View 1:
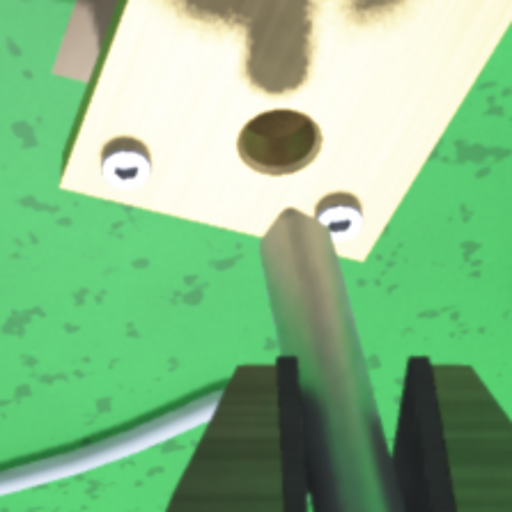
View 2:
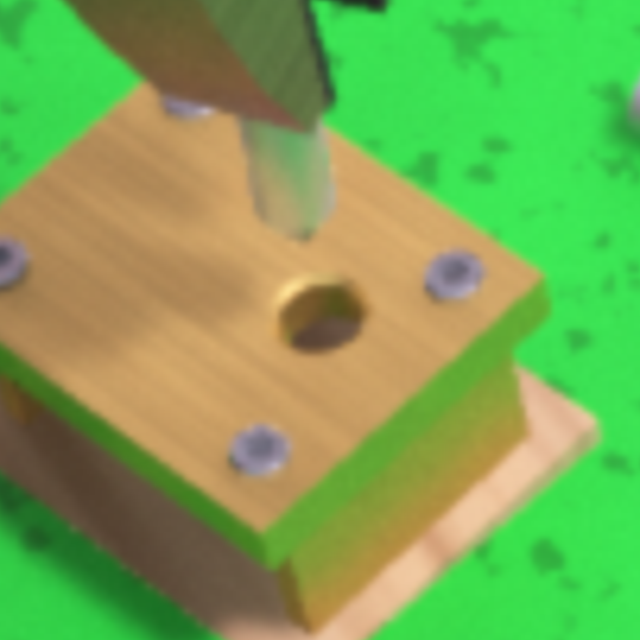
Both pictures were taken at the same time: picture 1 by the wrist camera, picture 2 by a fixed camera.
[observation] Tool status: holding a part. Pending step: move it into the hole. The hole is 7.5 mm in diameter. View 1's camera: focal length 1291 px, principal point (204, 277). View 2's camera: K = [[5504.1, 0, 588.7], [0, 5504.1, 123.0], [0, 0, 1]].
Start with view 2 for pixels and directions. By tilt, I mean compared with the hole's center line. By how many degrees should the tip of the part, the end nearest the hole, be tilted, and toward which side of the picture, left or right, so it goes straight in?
2° to the right

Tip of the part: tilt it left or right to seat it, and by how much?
Right by 2°

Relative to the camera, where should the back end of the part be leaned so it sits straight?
Toward the camera

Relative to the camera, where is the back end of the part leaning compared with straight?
Away from the camera
